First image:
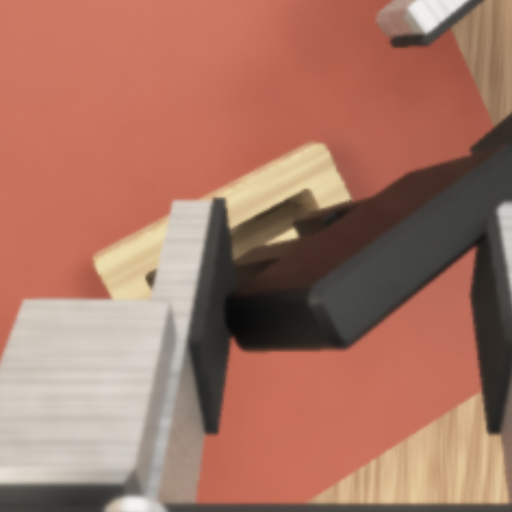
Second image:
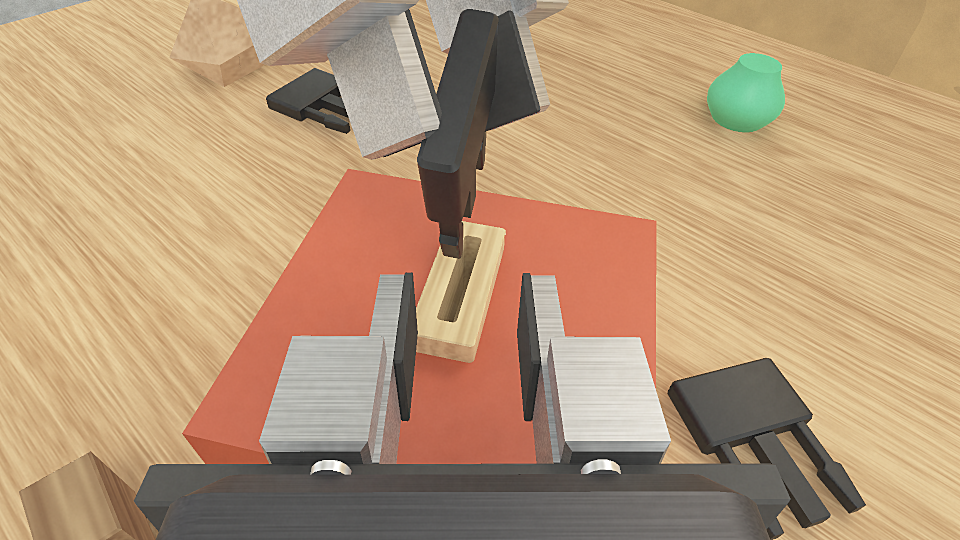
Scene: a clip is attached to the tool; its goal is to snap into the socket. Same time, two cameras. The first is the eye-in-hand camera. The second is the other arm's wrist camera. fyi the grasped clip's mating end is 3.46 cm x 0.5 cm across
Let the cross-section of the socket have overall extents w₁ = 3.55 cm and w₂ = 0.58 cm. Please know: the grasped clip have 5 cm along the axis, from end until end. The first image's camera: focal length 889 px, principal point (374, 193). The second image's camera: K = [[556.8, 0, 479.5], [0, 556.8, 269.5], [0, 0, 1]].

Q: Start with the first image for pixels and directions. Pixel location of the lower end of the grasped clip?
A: (243, 271)

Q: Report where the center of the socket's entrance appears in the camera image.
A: (235, 243)

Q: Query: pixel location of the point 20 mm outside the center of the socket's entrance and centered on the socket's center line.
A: (255, 257)

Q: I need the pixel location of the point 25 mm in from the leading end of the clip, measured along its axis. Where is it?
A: (326, 256)

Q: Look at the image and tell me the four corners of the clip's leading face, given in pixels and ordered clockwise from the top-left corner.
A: (157, 309), (305, 212), (319, 238), (174, 337)

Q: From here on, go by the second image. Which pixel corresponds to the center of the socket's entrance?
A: (460, 275)

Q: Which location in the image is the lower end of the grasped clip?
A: (464, 206)

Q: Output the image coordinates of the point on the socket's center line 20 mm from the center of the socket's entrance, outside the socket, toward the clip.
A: (461, 227)

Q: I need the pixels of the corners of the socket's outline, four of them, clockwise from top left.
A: (464, 235), (482, 238), (456, 323), (436, 319)

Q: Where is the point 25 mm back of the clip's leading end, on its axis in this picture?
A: (462, 155)

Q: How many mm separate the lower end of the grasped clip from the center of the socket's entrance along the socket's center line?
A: 25.1 mm

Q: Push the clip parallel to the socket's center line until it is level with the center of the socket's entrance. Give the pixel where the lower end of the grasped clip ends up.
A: (463, 268)

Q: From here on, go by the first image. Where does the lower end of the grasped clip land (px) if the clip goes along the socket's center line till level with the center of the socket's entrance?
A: (220, 251)

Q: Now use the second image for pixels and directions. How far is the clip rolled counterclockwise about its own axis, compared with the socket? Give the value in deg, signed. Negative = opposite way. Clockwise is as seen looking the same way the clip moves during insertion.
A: +0.6

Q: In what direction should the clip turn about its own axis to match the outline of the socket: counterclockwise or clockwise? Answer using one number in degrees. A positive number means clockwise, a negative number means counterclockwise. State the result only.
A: +0.6

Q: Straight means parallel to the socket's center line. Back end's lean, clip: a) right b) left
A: b

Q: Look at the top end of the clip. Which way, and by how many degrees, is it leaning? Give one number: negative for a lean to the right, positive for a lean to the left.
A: +1.6°

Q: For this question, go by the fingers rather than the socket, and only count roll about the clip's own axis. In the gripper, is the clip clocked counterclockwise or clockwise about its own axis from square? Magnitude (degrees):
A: Counterclockwise, 34.1 deg

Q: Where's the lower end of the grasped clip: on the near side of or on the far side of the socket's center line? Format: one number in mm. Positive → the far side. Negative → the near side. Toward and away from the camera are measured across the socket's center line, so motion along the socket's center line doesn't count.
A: +3.2

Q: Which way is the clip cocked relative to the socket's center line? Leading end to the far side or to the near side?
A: Far side

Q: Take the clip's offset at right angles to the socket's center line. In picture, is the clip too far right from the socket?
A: Yes

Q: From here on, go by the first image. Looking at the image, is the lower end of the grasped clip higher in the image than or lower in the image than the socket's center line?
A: Lower

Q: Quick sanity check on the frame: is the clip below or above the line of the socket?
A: Below
